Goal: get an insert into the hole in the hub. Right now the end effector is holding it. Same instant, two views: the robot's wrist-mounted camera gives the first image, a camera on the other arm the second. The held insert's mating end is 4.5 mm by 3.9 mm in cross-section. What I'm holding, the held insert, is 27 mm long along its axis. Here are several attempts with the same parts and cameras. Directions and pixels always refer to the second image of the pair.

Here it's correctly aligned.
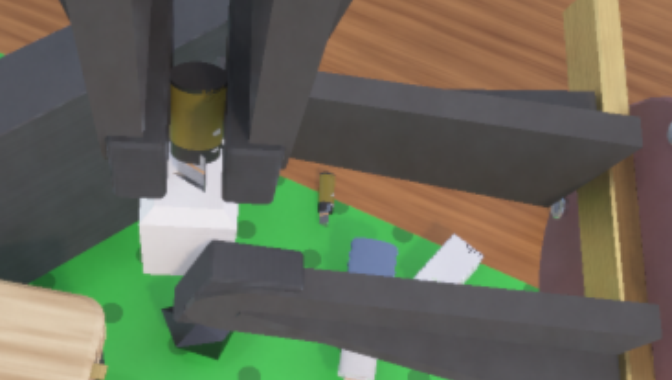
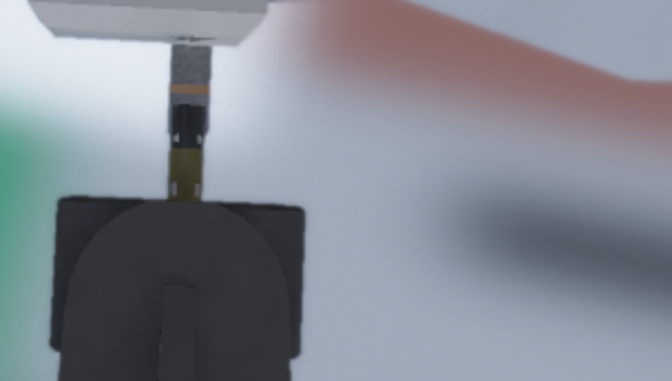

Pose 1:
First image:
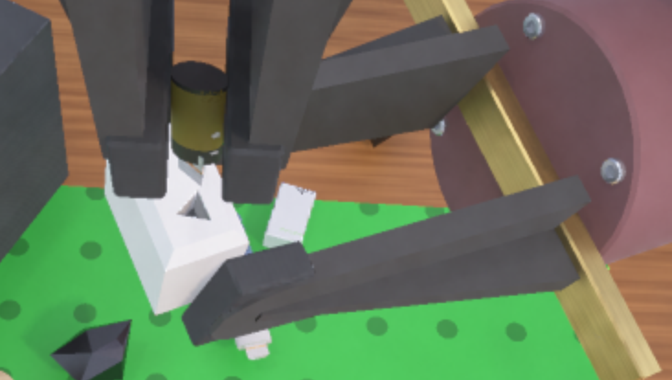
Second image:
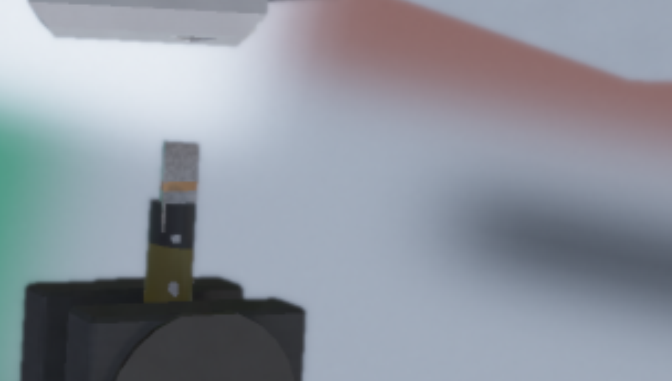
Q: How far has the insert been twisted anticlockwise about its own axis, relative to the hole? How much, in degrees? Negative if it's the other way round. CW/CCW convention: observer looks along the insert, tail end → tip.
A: -34
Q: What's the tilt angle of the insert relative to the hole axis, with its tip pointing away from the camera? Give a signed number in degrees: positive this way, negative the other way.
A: -5
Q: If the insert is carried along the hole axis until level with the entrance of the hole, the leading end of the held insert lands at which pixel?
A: (180, 39)

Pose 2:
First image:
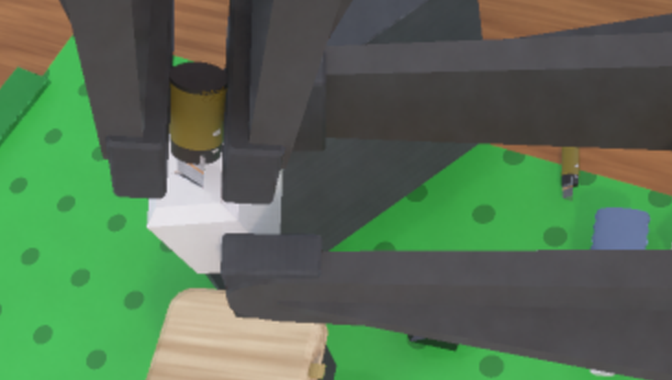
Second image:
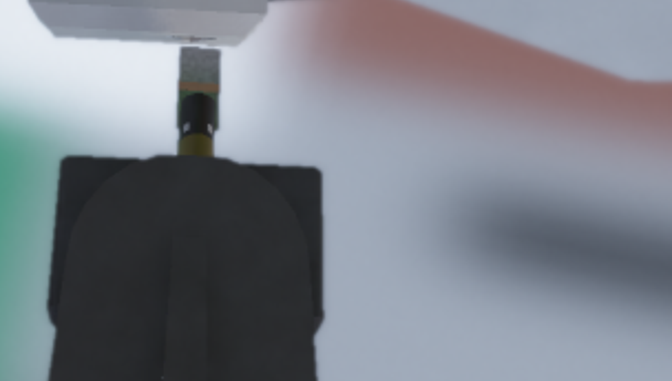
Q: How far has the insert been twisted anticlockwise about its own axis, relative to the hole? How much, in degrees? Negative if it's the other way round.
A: -1
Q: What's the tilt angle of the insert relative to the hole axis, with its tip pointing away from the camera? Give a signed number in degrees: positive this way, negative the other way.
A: 21
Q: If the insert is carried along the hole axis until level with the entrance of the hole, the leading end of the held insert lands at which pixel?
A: (200, 38)
